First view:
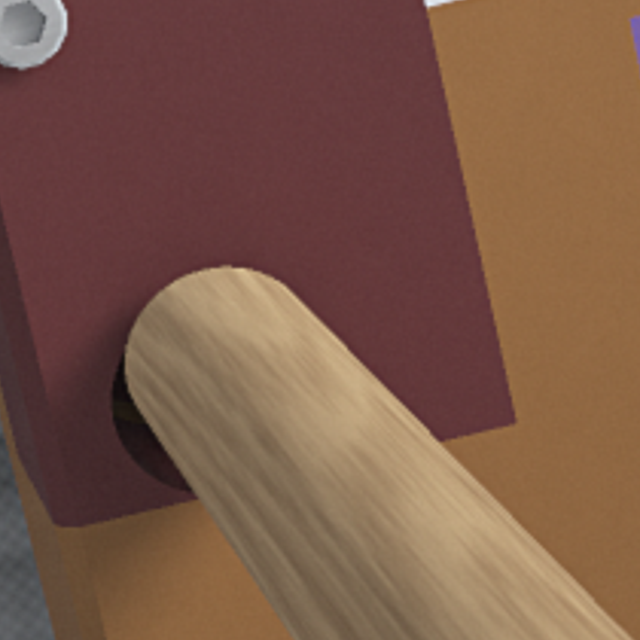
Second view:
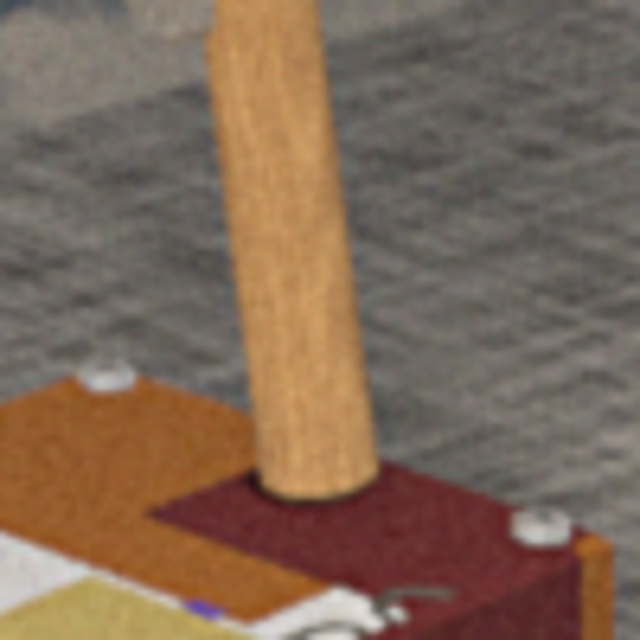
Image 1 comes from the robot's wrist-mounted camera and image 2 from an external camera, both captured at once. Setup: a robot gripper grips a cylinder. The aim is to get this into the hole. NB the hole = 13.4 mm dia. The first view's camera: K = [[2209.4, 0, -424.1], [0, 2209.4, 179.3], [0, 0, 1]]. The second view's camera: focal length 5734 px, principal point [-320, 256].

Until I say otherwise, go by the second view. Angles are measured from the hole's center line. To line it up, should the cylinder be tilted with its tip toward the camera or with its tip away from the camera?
Tilt it 5° with its tip away from the camera.
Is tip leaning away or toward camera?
toward
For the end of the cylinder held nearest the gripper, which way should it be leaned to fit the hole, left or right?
right
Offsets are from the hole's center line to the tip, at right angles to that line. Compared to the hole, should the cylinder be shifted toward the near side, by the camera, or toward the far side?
Toward the far side, 2.9 mm.
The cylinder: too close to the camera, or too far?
Too close
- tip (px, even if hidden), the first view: [215, 352]
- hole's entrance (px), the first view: [210, 398]
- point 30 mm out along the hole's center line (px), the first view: [335, 529]
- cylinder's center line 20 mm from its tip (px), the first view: [313, 472]
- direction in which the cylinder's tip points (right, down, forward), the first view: [-0.01, -0.28, 0.96]
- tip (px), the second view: [321, 482]
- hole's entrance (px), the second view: [304, 480]
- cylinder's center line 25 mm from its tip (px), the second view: [292, 263]
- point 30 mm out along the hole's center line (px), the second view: [305, 223]
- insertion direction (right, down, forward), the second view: [0.03, 0.94, 0.34]
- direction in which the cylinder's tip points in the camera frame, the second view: [0.15, 0.96, 0.25]
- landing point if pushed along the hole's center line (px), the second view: [321, 491]
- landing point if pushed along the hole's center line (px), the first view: [212, 349]
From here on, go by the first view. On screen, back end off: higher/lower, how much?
Lower, 8°
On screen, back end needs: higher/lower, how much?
Higher, 8°
